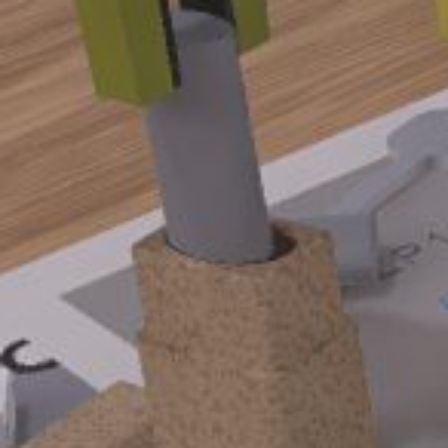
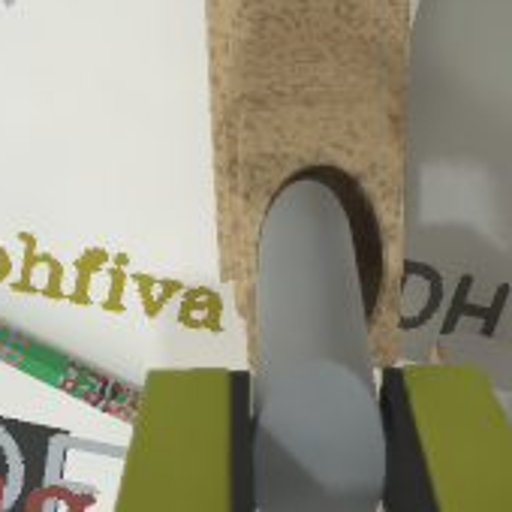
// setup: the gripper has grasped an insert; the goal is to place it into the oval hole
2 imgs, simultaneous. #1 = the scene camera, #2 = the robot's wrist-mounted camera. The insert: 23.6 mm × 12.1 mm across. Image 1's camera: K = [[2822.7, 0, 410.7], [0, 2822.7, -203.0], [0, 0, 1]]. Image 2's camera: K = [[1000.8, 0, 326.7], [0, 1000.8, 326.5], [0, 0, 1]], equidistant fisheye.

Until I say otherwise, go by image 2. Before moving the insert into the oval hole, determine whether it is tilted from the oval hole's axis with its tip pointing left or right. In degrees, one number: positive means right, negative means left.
+1.2
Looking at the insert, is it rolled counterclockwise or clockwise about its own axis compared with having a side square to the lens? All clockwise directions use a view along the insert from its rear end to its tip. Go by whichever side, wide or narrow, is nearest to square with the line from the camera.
clockwise
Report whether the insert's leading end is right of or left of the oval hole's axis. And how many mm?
left, 2.2 mm
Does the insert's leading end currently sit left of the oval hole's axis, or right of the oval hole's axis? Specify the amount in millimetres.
left, 2.2 mm
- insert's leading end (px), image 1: [220, 242]
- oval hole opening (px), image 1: [230, 238]
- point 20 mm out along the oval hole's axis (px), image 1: [212, 135]
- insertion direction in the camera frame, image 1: [0.14, 0.94, 0.30]
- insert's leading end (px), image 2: [305, 266]
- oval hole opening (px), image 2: [322, 266]
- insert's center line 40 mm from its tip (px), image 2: [317, 460]
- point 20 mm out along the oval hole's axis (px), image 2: [334, 347]
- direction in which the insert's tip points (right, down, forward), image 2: [-0.05, -0.49, 0.87]
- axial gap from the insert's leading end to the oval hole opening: 0.3 mm
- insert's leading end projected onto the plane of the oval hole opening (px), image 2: [305, 265]
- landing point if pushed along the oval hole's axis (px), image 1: [220, 244]
